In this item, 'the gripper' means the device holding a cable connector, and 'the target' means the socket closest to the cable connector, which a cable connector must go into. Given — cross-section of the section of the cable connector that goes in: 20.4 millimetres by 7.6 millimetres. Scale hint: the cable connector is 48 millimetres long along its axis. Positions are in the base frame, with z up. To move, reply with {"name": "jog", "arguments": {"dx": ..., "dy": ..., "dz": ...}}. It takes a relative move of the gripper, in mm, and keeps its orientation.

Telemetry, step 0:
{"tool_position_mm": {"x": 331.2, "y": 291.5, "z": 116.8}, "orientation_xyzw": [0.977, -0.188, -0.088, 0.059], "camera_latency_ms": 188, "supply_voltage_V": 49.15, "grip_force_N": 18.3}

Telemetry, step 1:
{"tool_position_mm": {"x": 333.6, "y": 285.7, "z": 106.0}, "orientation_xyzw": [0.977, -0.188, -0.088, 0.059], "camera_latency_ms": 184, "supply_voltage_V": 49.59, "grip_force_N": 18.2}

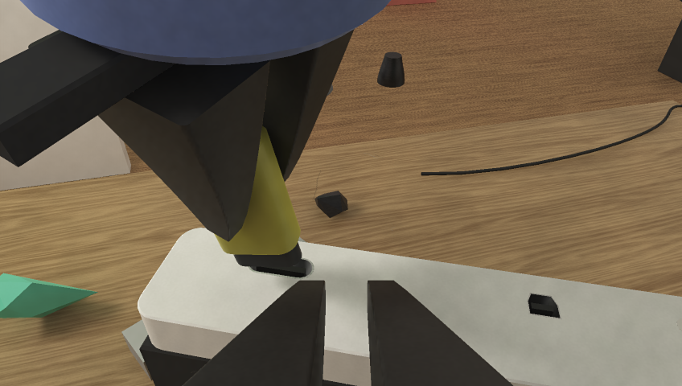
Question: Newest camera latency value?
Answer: 184 ms
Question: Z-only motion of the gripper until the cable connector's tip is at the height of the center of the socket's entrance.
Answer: {"name": "jog", "arguments": {"dx": 0.0, "dy": 0.0, "dz": -12.0}}
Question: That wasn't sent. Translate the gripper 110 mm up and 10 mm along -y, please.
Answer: {"name": "jog", "arguments": {"dx": 0.0, "dy": -10.0, "dz": 110.0}}
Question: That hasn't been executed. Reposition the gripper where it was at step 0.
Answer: {"name": "jog", "arguments": {"dx": -2.4, "dy": 5.8, "dz": 10.8}}
